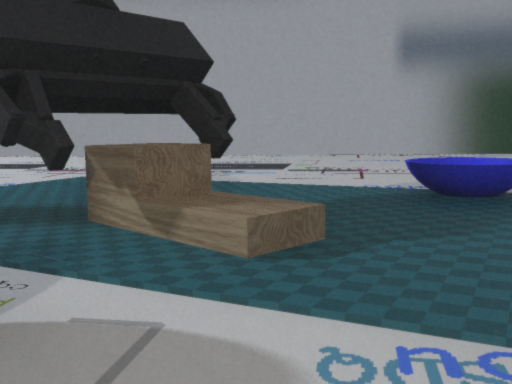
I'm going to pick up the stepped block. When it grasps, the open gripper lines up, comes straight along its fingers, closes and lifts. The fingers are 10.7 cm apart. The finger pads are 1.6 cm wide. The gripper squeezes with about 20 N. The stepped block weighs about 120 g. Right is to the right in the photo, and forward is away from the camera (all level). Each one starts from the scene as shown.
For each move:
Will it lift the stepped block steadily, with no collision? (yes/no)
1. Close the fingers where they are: yes
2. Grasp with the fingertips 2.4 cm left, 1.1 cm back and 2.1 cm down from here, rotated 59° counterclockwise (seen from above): no
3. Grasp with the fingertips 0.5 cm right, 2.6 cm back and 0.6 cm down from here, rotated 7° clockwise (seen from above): yes
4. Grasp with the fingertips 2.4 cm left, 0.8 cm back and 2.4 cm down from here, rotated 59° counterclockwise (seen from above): no
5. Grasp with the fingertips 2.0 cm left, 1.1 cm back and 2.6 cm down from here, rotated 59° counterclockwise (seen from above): no
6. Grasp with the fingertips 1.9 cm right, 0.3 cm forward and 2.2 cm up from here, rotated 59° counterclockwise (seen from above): no
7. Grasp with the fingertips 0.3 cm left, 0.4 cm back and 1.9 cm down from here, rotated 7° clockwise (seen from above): yes
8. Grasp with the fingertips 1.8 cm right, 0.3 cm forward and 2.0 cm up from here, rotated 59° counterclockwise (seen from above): no
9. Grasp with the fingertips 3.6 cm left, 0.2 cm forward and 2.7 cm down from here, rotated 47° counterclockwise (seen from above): no
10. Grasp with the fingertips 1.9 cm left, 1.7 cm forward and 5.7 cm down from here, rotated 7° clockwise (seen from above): no
